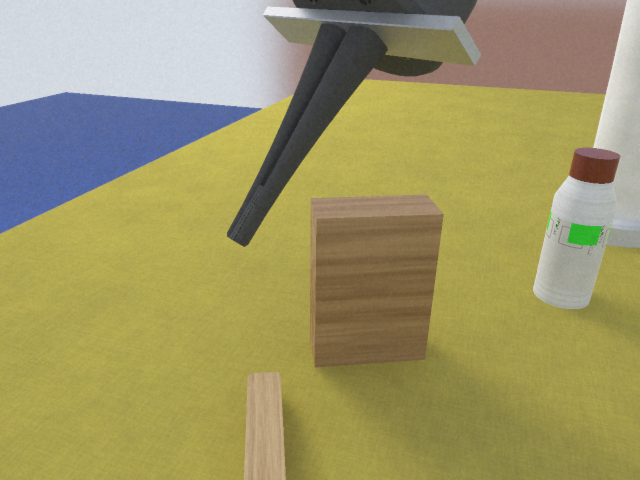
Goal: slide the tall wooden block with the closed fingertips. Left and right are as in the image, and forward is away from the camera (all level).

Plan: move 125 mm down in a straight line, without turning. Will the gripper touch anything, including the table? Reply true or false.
true
